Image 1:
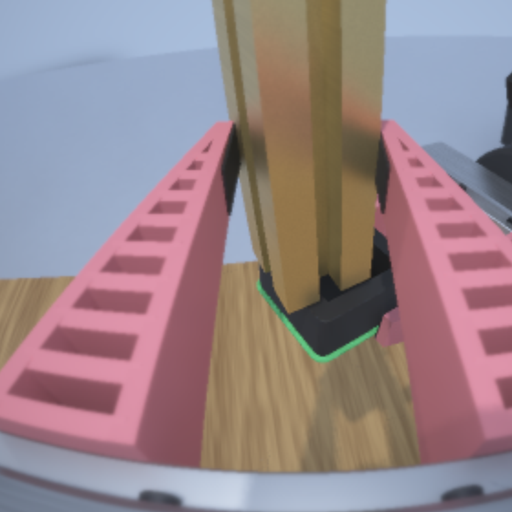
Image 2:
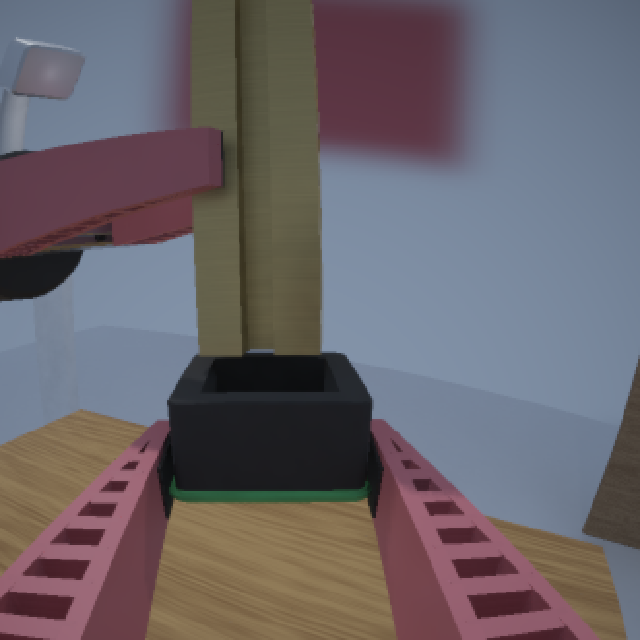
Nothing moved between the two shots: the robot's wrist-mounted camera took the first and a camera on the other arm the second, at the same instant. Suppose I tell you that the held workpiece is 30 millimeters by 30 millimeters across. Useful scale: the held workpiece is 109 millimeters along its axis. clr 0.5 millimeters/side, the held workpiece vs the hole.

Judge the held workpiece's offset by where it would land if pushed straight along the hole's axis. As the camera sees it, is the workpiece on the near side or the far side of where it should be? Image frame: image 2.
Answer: the far side
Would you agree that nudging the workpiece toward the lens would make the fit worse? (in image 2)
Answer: No
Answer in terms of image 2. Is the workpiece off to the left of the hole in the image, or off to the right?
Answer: It's off to the left.
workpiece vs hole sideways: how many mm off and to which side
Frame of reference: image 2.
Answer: 1 mm, left
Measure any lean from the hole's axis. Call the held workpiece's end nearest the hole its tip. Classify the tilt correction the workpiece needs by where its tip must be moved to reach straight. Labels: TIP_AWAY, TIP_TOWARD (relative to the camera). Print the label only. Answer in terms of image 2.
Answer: TIP_AWAY
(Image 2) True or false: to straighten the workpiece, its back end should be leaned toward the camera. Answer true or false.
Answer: true
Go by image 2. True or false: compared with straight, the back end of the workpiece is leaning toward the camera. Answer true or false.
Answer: false
